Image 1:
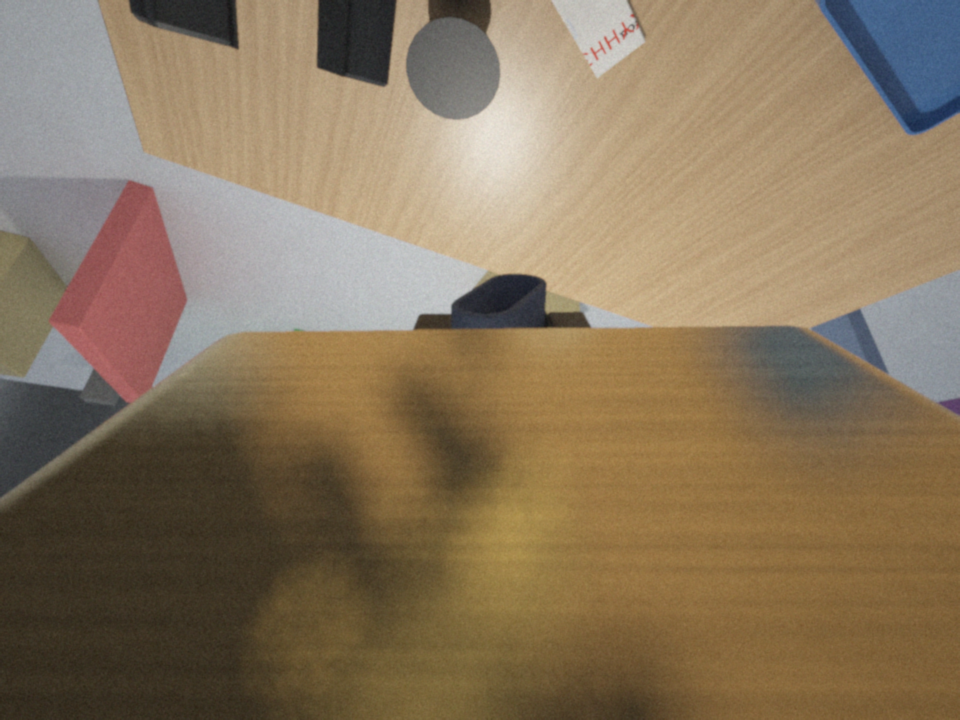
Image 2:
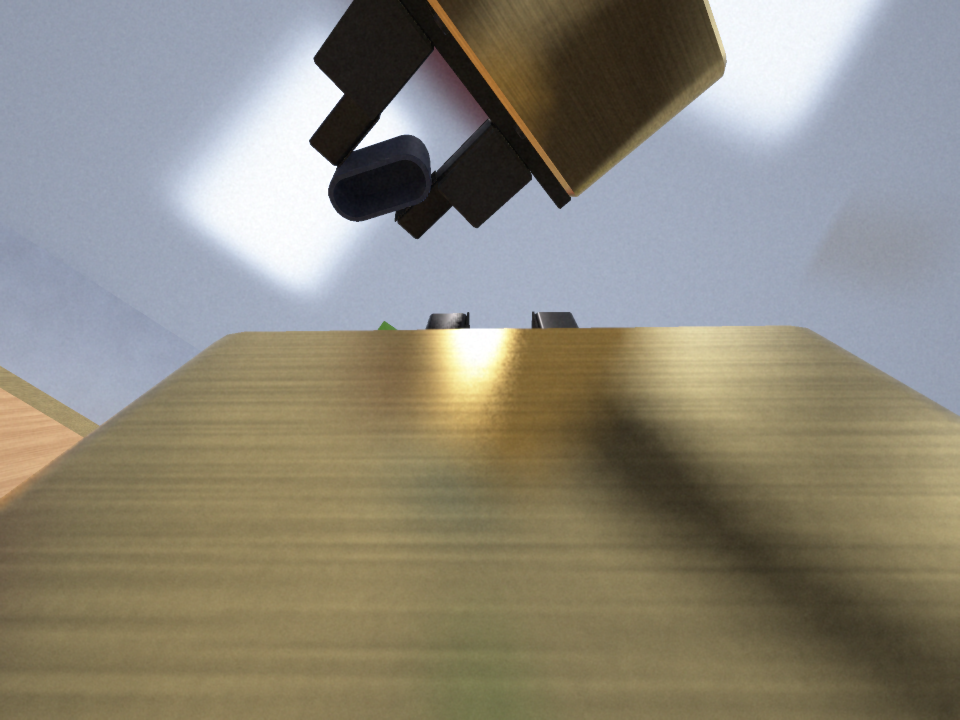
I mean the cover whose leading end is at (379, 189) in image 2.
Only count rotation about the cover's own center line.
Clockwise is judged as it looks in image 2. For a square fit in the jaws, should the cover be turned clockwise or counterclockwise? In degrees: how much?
27° counterclockwise
